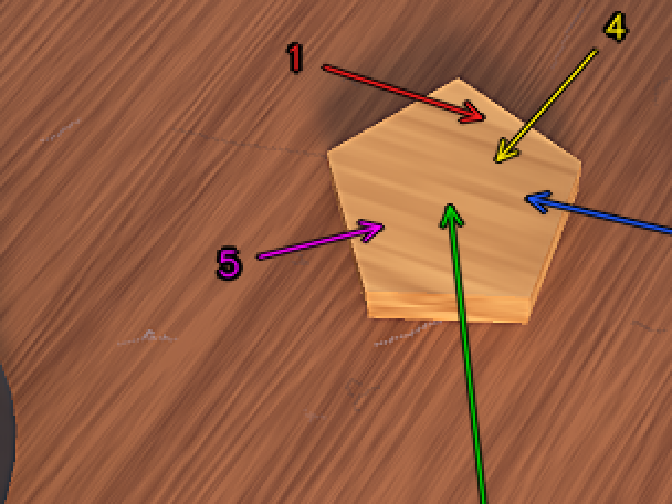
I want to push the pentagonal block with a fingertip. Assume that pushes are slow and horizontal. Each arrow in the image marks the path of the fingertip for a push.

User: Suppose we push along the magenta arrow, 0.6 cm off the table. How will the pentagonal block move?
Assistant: It slides along with almost no turn.
